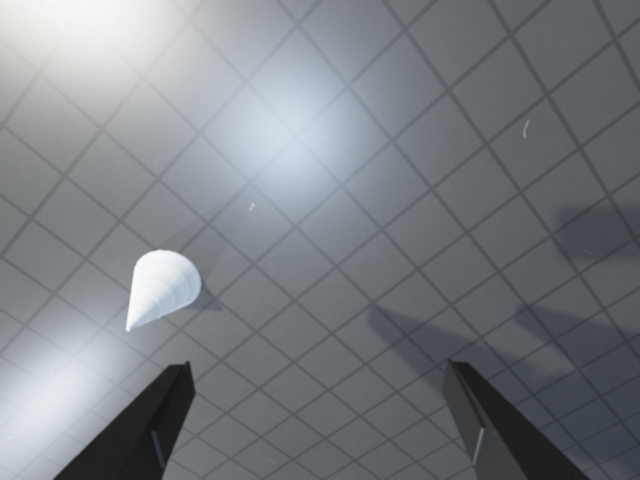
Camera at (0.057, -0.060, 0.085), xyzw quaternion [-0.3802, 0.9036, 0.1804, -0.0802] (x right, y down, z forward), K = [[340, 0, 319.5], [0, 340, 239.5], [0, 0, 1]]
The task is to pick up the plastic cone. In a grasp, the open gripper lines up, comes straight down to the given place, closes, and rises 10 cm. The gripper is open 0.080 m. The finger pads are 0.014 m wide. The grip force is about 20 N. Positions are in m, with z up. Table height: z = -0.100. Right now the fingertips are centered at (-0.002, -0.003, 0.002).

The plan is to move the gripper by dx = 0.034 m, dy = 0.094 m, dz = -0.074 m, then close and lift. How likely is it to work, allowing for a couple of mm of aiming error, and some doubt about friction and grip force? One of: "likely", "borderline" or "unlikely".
unlikely
